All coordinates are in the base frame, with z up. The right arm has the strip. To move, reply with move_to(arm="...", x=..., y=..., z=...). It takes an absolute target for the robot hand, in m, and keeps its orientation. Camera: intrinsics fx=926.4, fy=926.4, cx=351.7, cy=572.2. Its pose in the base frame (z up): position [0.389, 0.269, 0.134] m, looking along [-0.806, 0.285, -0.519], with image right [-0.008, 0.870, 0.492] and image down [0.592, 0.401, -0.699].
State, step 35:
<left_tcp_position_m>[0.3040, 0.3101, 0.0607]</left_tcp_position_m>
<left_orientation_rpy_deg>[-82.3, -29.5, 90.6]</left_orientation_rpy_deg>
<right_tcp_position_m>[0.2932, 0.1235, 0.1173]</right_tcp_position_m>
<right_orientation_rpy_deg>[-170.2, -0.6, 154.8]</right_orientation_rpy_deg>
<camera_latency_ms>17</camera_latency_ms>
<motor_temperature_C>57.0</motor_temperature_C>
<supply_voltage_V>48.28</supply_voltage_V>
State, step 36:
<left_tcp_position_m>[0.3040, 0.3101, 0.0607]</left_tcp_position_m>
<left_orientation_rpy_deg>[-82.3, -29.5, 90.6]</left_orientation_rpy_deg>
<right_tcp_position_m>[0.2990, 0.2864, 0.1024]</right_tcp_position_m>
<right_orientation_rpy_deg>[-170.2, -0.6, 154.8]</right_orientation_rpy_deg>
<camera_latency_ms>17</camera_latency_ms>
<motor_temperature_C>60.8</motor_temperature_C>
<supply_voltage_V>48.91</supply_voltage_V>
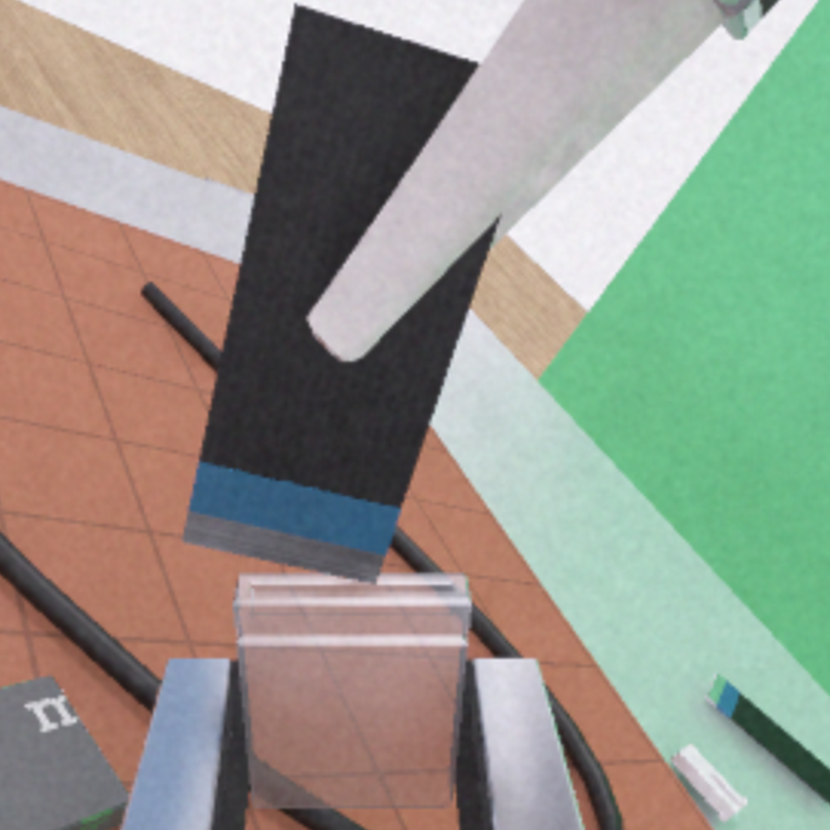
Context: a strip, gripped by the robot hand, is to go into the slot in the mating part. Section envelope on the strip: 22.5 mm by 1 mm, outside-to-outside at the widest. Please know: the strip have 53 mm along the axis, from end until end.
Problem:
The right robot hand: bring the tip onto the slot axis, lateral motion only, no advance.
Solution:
move_to(arm="right", x=0.2993, y=0.2935, z=0.1064)
